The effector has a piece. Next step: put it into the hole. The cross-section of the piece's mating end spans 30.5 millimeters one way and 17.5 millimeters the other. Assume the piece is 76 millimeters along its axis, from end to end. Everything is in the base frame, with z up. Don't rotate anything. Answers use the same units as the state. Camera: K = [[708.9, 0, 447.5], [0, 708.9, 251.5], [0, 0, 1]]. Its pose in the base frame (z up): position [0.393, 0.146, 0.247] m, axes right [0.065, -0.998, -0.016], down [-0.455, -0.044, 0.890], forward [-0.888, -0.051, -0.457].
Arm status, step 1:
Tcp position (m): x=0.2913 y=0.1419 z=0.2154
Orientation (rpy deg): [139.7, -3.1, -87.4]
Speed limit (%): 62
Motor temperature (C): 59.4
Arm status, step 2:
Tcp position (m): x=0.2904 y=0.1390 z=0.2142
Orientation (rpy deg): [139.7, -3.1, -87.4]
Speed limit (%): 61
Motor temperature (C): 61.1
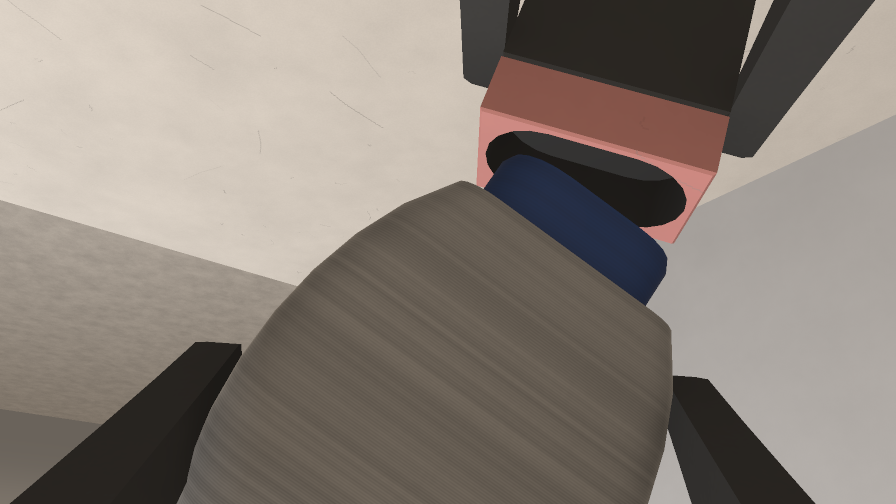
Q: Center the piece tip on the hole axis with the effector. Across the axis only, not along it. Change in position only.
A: x=0.0013 y=0.0021 z=-0.0006
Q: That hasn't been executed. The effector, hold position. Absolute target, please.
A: x=0.2904 y=0.1390 z=0.2142
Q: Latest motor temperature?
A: 61.1 C
